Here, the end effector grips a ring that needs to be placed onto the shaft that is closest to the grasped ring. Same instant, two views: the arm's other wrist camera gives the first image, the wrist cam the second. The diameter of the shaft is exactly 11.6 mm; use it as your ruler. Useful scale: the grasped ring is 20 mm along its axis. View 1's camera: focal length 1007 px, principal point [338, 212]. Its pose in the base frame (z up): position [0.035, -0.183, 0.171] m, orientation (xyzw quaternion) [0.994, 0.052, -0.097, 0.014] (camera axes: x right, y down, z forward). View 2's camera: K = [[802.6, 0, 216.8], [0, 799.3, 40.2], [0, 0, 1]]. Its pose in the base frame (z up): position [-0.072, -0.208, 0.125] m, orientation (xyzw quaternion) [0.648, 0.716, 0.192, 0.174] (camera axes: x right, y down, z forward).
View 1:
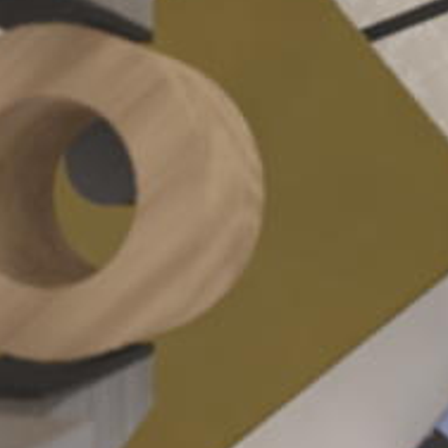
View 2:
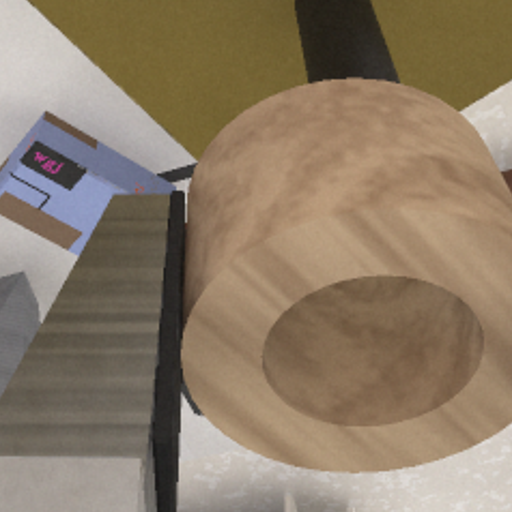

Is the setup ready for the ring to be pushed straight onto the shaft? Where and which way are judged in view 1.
Not yet. Shift the ring 4.1 mm toward the top of the picture and 3.0 mm further from the camera. Then slide it straight on.
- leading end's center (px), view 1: [128, 194]
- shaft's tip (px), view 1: [108, 159]
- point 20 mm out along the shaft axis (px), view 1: [26, 152]
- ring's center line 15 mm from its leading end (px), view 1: [69, 192]
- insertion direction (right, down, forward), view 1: [0.19, -0.02, 0.98]
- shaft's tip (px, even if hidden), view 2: [380, 185]
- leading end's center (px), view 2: [340, 207]
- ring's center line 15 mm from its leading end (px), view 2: [363, 313]
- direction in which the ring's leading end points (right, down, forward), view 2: [-0.01, -0.48, 0.87]
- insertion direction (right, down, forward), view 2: [0.00, -0.50, 0.87]
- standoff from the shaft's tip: 0.5 mm
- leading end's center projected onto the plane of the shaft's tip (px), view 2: [339, 204]
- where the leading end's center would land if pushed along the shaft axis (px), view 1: [130, 194]
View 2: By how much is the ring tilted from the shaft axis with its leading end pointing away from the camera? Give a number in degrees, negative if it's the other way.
1
